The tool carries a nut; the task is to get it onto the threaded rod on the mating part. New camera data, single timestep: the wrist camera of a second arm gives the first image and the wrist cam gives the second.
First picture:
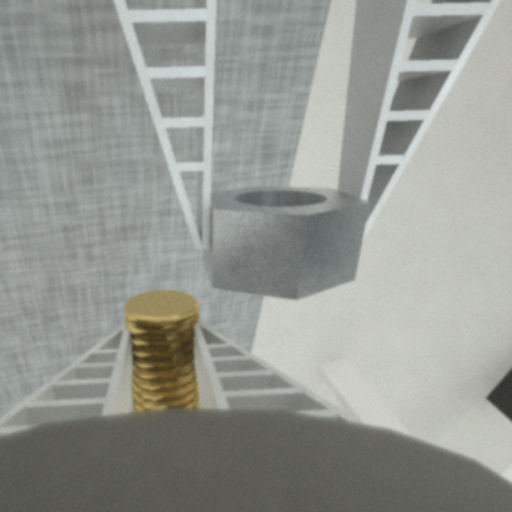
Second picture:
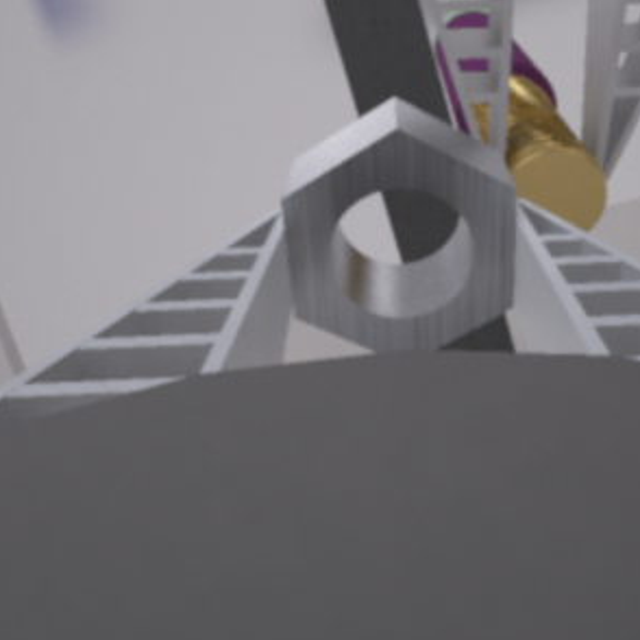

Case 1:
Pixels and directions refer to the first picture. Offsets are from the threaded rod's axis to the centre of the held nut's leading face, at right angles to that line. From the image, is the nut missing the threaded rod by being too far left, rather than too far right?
No
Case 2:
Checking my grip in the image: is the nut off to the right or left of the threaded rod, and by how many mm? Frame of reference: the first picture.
Right, 33.1 mm
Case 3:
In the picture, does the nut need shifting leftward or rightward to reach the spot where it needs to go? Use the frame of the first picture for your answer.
It needs shifting leftward.
